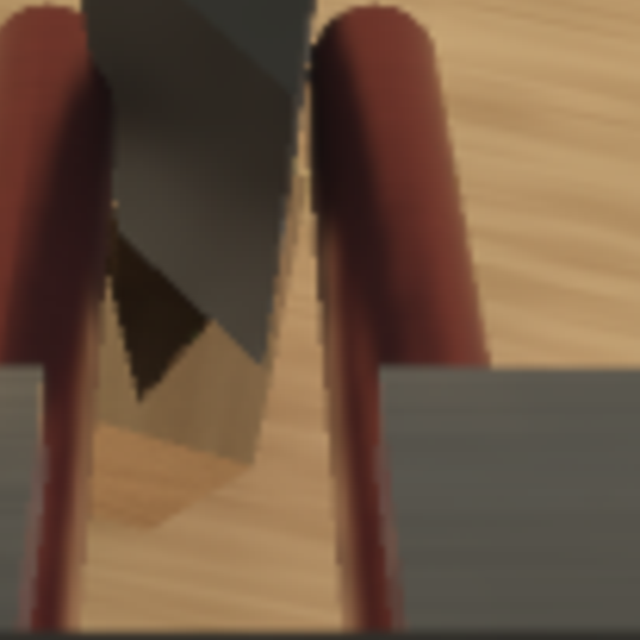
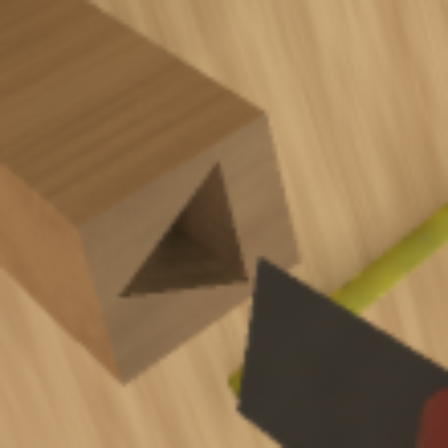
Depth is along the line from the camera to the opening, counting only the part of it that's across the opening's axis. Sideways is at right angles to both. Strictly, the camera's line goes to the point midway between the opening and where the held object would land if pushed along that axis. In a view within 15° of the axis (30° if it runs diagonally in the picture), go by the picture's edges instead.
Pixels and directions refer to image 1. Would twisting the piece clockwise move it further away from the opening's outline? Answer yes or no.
No

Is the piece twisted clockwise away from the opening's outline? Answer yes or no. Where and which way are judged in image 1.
No

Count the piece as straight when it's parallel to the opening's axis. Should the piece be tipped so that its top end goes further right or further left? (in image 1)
right

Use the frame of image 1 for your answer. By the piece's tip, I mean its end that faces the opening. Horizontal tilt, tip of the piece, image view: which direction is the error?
Right

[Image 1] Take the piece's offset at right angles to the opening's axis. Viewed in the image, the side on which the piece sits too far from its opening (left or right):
Right

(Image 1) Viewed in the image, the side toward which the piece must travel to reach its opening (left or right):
Left

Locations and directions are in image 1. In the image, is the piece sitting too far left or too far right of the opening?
Right
